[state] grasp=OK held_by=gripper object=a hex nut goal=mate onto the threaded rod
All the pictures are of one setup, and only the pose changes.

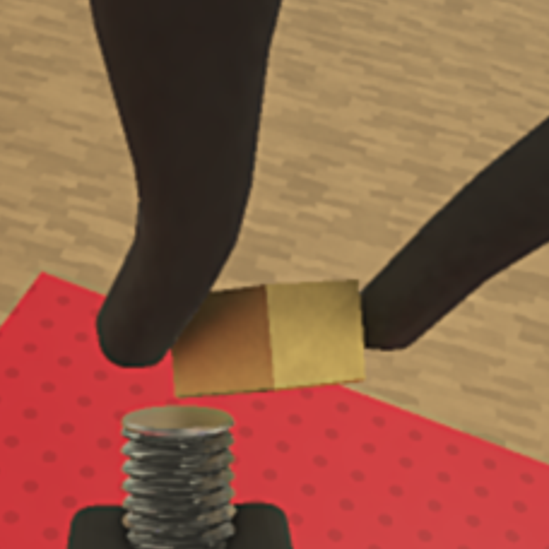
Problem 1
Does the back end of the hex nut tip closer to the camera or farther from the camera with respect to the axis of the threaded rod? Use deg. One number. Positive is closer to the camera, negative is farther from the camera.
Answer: -10
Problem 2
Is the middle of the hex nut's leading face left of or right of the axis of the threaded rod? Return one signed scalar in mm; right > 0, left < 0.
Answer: 9.3
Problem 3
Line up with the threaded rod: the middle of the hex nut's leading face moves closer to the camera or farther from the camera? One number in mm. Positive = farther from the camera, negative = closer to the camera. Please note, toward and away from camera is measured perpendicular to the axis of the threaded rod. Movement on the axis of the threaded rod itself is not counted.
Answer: -4.0
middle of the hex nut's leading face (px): [266, 389]
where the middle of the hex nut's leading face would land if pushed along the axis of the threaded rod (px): [266, 407]

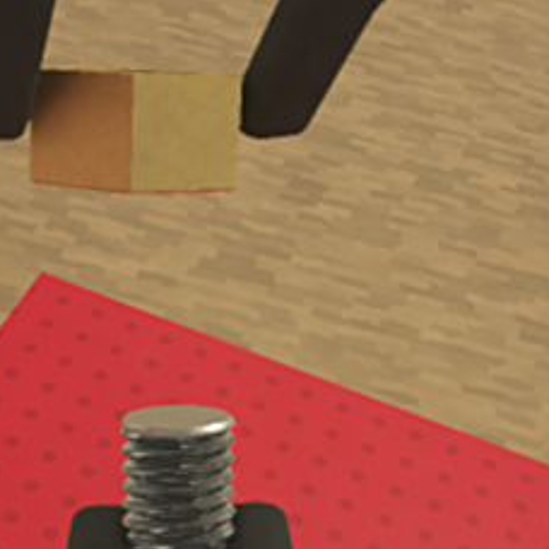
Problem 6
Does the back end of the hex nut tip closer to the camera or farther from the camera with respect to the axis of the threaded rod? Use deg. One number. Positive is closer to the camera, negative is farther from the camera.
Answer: 5
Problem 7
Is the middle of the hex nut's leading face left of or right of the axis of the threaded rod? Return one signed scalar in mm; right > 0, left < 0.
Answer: -3.8
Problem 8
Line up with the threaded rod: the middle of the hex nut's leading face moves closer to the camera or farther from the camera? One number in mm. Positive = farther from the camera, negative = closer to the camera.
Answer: -1.6
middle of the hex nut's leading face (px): [135, 181]
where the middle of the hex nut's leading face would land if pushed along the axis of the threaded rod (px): [140, 414]

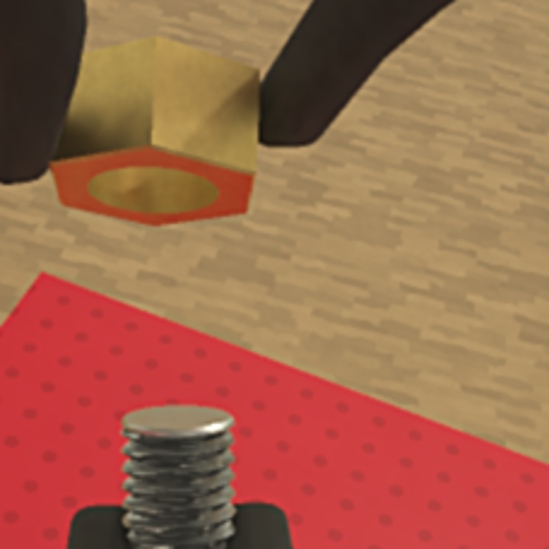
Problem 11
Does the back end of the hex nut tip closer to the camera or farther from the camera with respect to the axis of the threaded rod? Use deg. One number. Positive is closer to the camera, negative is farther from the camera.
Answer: -21
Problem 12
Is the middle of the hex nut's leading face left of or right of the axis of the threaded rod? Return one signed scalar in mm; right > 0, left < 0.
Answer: -2.0
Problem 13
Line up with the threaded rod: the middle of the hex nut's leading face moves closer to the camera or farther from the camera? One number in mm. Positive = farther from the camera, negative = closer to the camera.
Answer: 0.2
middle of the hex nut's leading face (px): [153, 191]
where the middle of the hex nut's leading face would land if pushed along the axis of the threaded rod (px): [157, 417]

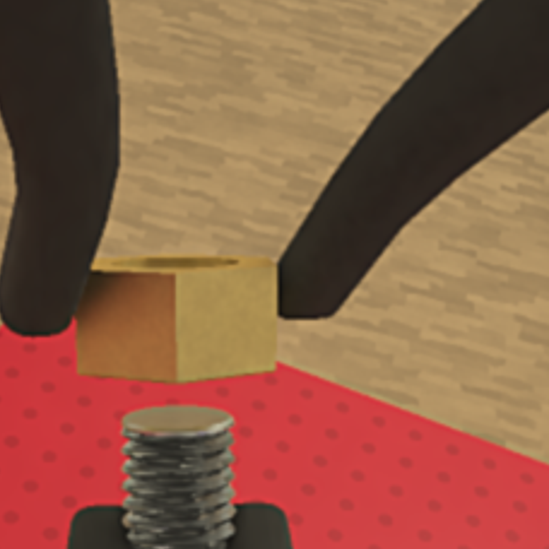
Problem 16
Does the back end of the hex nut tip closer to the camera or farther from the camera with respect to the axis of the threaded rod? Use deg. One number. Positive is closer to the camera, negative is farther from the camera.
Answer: 0
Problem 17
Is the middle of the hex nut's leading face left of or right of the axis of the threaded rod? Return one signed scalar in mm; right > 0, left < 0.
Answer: 0.0
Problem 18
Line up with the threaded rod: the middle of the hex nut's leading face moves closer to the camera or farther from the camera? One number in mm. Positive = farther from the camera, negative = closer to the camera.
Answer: 0.0
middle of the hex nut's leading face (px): [176, 364]
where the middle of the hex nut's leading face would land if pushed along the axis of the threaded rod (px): [177, 416]

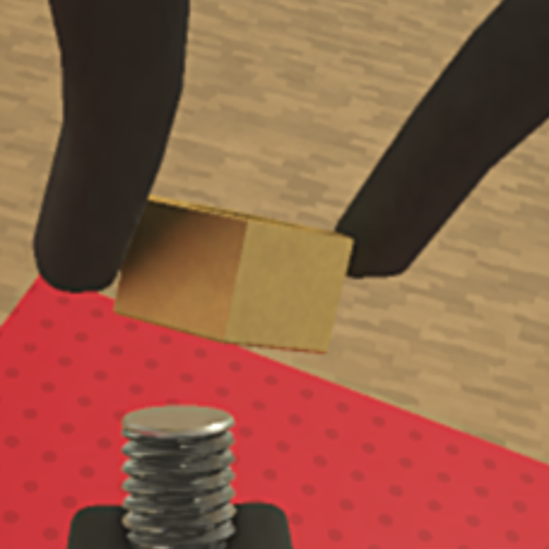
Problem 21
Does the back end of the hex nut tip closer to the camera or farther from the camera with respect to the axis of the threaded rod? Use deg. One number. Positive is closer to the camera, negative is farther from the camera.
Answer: 0
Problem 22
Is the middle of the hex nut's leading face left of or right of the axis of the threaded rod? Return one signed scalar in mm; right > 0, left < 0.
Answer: 4.0
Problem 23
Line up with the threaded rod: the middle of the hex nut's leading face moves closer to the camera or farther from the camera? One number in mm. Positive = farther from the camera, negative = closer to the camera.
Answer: 8.8
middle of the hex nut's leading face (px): [218, 325]
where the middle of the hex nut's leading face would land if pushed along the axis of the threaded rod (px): [218, 436]
